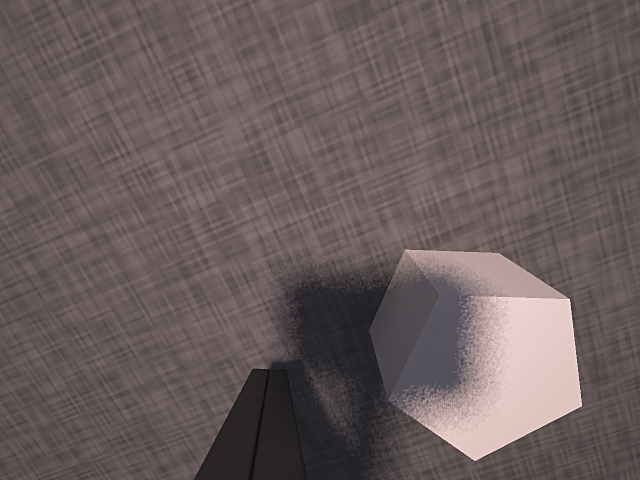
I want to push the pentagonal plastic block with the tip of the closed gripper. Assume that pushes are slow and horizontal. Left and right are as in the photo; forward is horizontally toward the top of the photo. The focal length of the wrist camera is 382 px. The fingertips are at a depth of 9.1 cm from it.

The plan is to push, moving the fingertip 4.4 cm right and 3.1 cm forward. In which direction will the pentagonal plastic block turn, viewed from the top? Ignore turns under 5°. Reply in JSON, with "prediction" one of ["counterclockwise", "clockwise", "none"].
{"prediction": "clockwise"}
